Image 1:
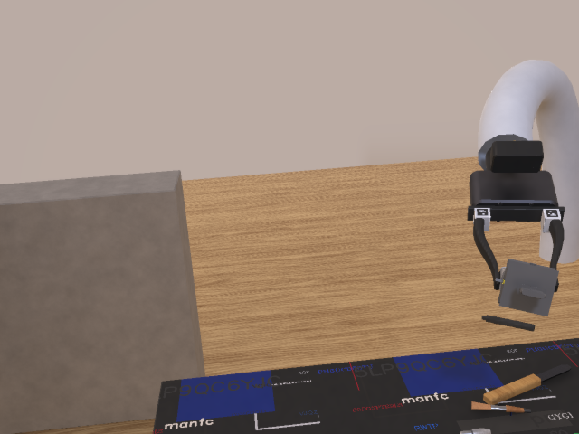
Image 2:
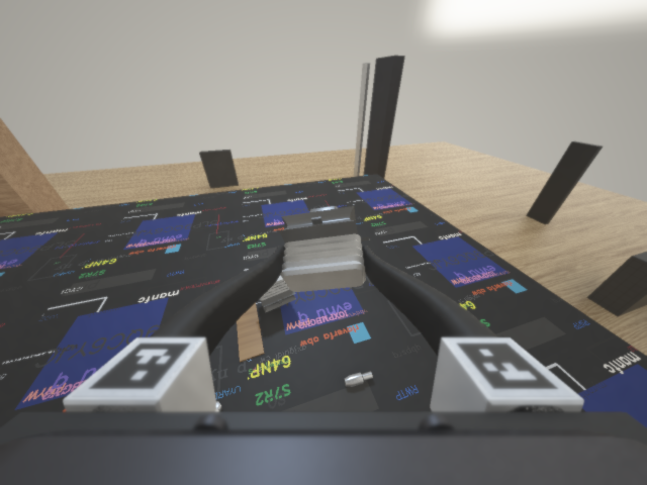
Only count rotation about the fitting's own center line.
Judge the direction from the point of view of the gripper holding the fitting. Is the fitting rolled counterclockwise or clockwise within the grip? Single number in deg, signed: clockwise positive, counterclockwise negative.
-10.8

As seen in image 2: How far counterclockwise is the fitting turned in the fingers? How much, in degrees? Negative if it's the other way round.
10.8
